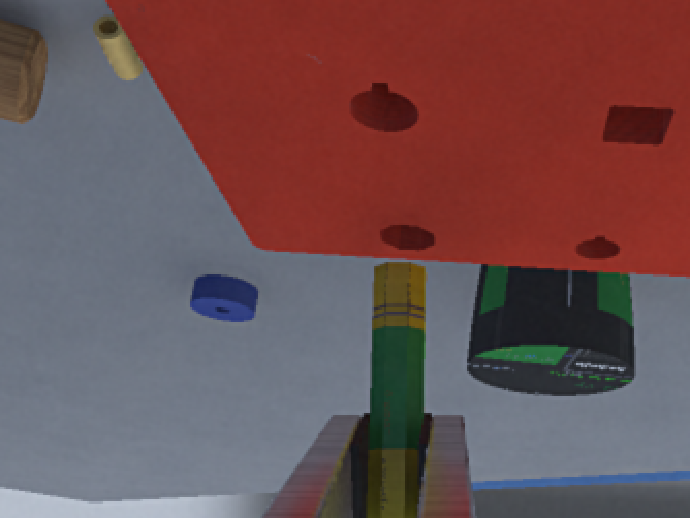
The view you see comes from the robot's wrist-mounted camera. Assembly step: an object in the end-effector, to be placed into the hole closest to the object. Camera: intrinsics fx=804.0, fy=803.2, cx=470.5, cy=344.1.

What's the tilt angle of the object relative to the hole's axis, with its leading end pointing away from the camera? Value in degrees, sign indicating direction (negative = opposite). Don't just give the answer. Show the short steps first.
If it were straight, the object would be seen about 66° from end-on
It's seen about 72° from end-on
Its back end leans 72 - 66 = 6° away from the camera, so its leading end points towards the camera
So: -6

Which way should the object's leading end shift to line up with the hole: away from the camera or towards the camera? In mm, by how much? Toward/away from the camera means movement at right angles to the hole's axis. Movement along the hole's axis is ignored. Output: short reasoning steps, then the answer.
Leading end at (400, 270), hole at (407, 237)
Gap along the axis ≈ 8.7 mm
Pushed straight in, it lands at (404, 230)
Its miss has a component of 7.4 px towards the camera
Scale that way ≈ 2.25 px/mm
Offset = 7.4 / 2.25 = 3.3 mm
So: away, 3.3 mm

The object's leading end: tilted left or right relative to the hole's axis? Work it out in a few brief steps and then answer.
Leading end at (400, 270)
30 mm back along its center line: (397, 424)
If it were straight, that would be at (383, 421)
The difference has a component of 13.9 px right
At about 5.49 px/mm, that's 13.9 / 5.49 = 2.5 mm
Its back end leans asin(2.5 / 30) = 5° that way, so its leading end points left
So: left

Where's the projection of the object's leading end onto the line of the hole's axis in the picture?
(403, 277)
